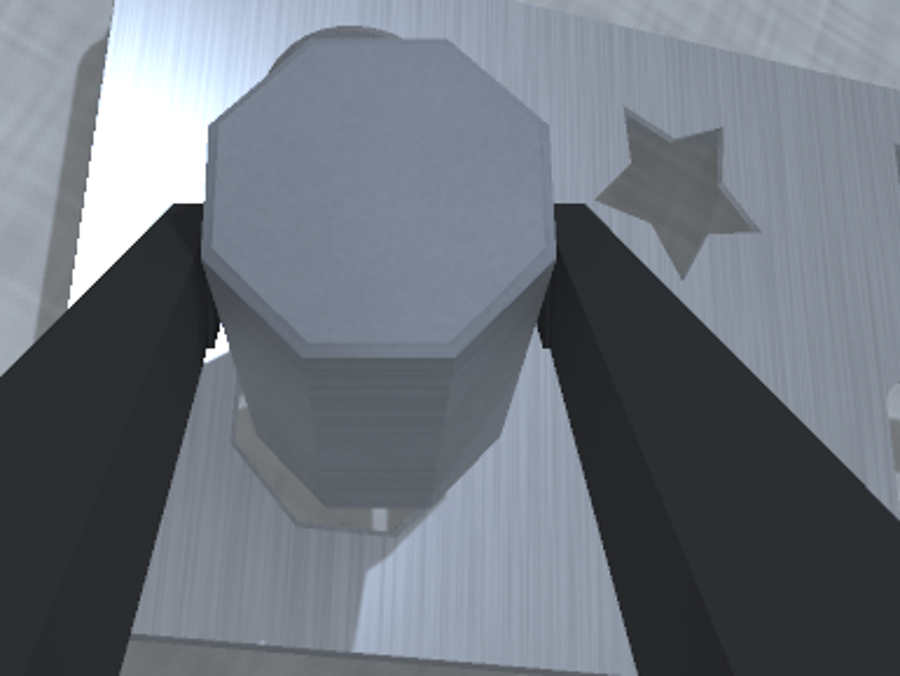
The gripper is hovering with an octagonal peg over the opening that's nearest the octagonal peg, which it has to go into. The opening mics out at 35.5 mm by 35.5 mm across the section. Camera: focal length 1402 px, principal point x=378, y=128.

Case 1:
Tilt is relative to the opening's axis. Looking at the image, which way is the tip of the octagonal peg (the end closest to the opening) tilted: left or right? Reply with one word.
right

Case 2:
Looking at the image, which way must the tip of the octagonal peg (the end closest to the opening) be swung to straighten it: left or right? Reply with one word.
left
